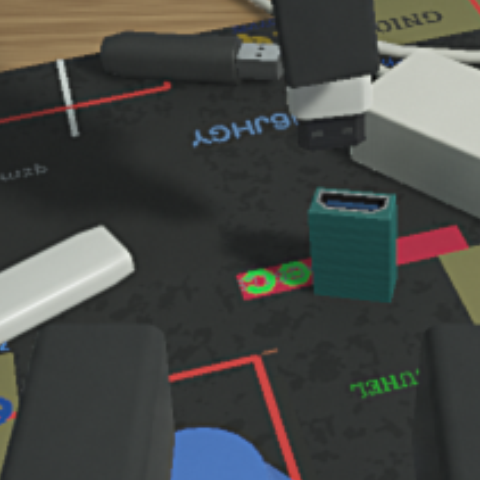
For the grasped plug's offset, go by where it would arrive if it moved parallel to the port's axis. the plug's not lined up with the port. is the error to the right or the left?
to the left

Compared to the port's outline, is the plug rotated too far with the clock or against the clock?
against

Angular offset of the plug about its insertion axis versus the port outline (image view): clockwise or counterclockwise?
counterclockwise

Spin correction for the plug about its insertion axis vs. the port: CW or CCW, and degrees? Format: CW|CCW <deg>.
CW 18
